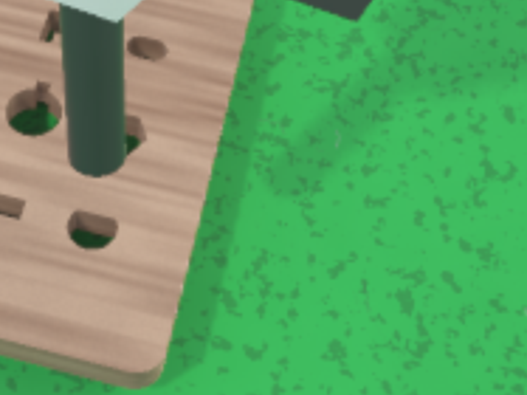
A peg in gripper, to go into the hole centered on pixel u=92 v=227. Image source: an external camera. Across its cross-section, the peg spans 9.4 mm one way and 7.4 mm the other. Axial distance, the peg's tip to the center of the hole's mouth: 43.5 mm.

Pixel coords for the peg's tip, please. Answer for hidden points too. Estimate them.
(97, 156)
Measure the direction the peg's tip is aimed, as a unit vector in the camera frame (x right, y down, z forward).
[0.01, 0.78, 0.63]
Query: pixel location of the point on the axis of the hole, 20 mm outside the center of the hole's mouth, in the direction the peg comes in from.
(95, 172)
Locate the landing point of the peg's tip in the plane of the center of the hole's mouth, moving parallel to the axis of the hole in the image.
(90, 281)
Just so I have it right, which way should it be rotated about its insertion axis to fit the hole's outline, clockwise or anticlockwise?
Clockwise
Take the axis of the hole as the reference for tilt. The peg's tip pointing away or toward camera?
toward
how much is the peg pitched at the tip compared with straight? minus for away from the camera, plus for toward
+10°
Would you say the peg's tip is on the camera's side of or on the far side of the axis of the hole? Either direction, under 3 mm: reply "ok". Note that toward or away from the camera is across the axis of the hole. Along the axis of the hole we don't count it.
Camera's side
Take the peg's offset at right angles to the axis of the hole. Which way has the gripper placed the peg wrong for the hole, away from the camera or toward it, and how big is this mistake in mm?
Toward the camera, 11.3 mm.
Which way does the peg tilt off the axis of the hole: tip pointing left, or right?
Right
